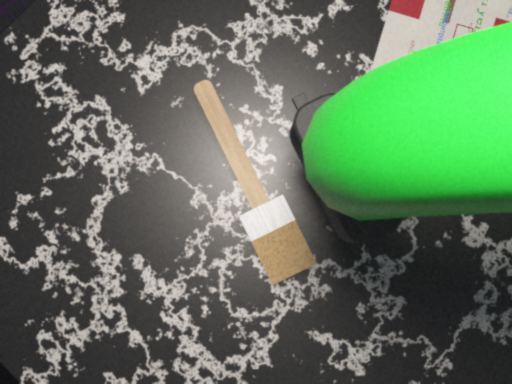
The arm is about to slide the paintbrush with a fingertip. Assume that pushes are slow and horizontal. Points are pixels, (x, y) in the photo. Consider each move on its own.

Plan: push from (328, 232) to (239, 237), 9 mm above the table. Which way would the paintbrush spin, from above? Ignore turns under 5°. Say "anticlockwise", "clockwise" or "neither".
clockwise

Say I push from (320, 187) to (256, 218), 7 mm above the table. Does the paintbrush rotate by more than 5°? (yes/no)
yes

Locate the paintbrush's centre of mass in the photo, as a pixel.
(257, 198)

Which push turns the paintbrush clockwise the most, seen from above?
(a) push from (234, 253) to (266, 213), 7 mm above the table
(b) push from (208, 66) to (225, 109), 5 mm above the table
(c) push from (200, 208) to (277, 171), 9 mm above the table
(c)

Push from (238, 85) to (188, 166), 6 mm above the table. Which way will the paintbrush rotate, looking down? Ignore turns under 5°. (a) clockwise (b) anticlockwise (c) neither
b

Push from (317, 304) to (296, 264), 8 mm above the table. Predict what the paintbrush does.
It slides along with almost no turn.
